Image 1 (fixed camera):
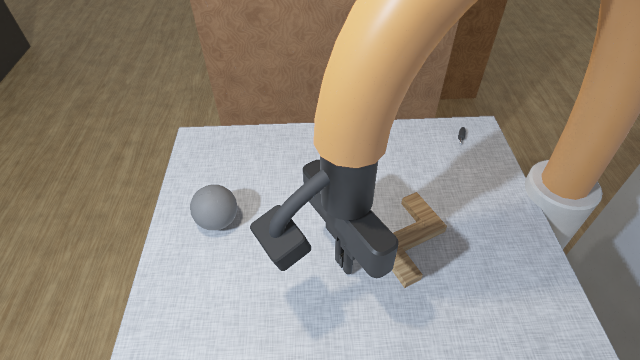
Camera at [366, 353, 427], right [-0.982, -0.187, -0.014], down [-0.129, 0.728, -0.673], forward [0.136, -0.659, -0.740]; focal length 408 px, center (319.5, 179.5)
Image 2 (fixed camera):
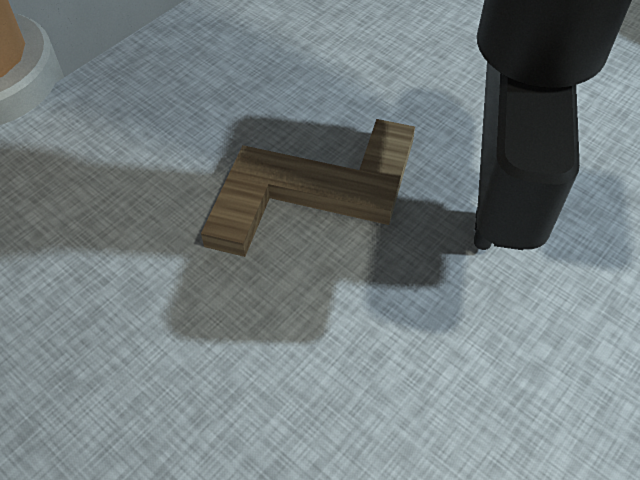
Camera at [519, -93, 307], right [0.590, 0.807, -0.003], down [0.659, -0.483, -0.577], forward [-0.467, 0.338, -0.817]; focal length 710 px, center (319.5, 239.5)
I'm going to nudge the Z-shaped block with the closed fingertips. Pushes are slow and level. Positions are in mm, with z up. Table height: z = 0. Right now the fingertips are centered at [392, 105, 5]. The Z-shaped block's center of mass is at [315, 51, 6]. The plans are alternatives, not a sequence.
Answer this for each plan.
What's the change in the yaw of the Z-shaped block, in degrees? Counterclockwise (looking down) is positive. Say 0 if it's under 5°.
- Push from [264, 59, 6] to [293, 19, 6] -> 29
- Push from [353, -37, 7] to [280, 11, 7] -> -36
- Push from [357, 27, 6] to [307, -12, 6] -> -16
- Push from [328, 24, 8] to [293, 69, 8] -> -33
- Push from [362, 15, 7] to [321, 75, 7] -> 32
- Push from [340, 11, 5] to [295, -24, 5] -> -26
